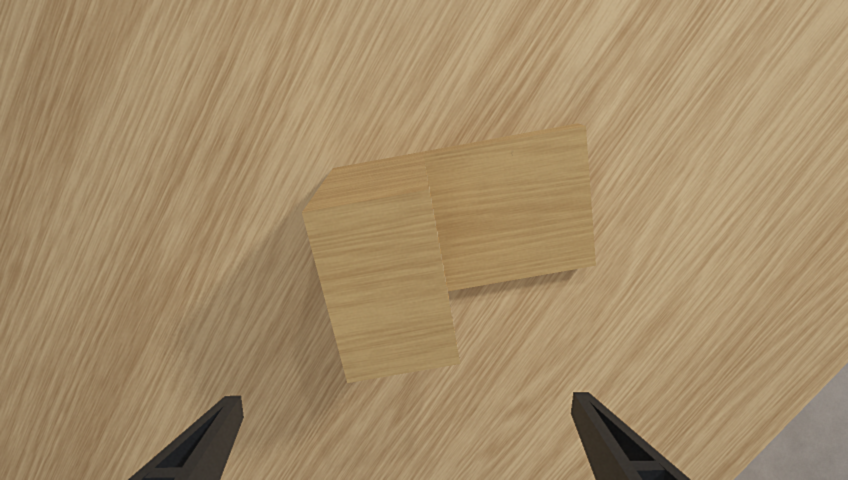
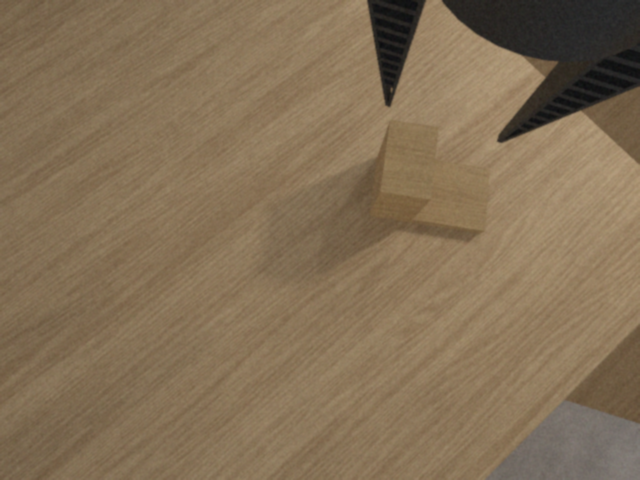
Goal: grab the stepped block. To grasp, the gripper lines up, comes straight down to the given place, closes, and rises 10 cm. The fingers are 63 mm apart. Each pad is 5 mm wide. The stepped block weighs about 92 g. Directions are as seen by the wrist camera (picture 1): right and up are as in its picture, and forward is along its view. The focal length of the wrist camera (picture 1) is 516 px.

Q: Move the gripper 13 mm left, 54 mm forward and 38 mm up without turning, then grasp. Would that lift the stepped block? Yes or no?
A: Yes
